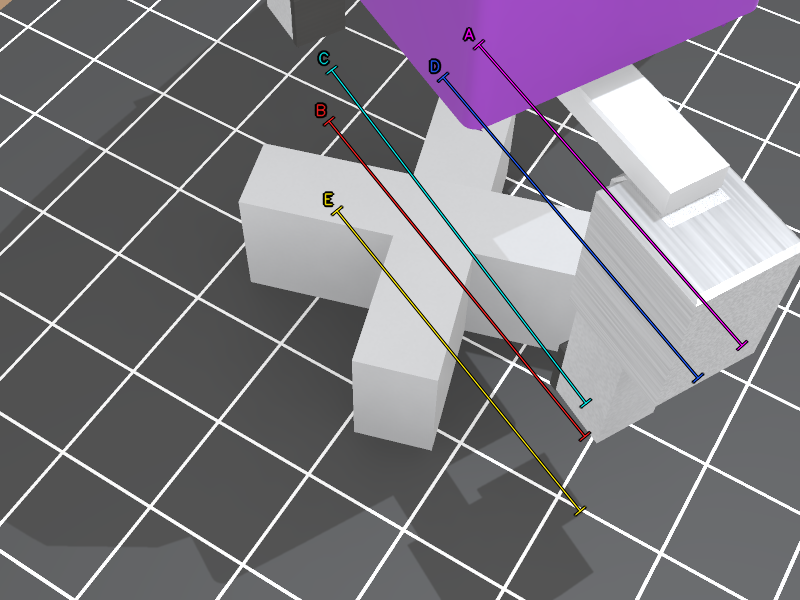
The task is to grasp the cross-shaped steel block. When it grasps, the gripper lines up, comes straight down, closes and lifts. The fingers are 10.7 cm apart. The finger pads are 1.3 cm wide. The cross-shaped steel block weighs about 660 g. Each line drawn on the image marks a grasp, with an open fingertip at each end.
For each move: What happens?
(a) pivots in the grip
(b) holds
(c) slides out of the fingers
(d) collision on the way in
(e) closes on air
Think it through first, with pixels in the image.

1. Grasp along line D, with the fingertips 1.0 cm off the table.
Open fingertips: [443, 77] and [698, 378]
Way in: clear.
The fingers overlap it by 2.1 cm from their tips.
They meet a corner or a slope.
That's too steep for friction to hold.
Answer: c
